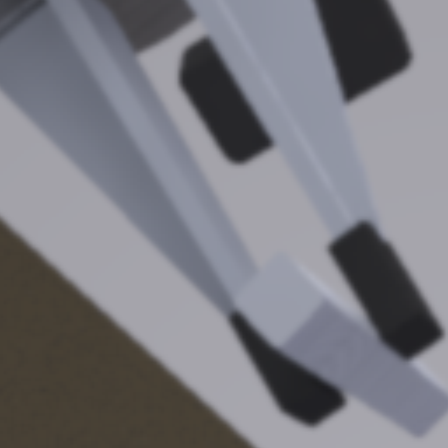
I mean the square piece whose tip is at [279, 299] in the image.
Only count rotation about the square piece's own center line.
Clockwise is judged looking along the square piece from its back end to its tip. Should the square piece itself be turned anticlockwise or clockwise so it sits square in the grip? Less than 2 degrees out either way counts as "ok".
Anticlockwise
